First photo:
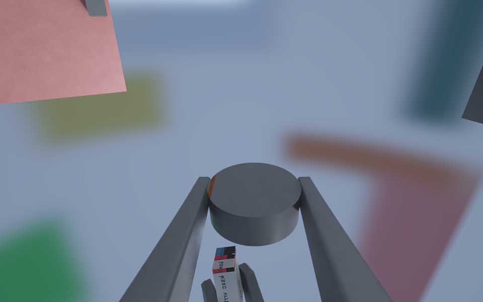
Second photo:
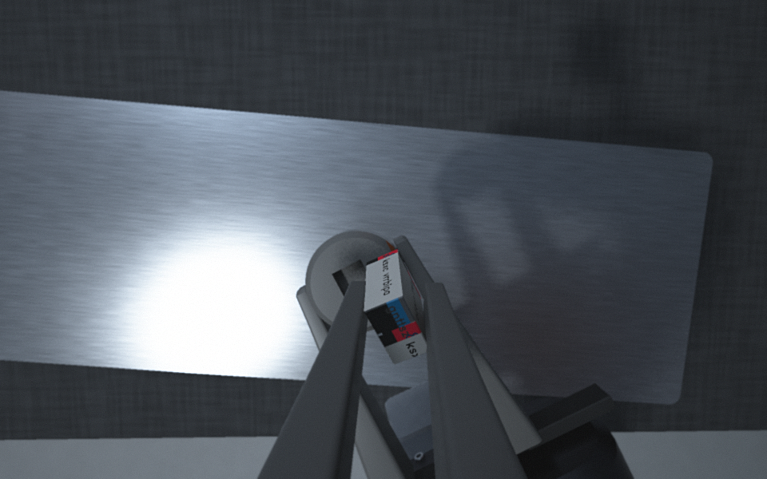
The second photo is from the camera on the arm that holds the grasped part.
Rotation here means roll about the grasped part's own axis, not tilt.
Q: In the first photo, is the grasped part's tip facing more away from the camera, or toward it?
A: Toward

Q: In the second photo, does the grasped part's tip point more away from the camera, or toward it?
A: Away

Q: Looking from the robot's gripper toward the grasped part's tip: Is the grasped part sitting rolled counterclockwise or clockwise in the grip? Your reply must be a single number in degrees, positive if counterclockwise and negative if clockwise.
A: 25
